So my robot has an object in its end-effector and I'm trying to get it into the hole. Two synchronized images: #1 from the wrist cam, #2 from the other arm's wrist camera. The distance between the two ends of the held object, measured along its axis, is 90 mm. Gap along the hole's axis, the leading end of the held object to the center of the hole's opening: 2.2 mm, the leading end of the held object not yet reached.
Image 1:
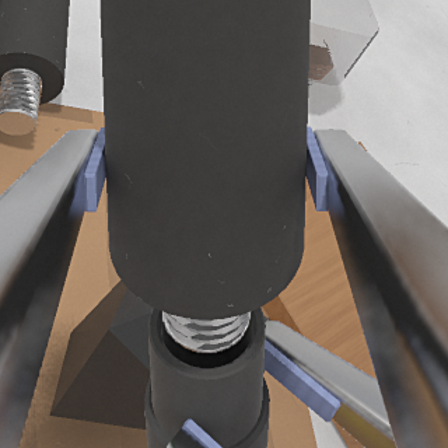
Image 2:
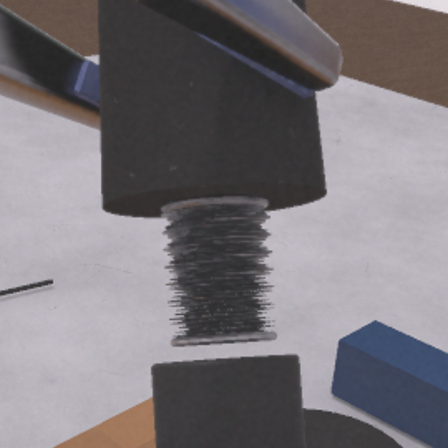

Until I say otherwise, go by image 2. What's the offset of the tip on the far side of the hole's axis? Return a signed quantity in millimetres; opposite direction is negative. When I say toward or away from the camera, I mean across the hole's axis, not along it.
0.0
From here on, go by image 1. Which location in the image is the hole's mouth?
(206, 323)
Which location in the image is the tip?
(206, 315)
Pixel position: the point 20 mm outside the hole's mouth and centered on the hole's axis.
(206, 245)
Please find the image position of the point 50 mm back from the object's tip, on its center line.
(205, 95)
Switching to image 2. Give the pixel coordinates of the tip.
(224, 343)
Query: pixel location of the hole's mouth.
(225, 359)
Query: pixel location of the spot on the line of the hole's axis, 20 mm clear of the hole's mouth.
(215, 220)
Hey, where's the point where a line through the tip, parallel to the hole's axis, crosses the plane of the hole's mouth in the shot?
(225, 359)
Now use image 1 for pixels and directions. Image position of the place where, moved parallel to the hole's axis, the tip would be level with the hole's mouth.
(206, 323)
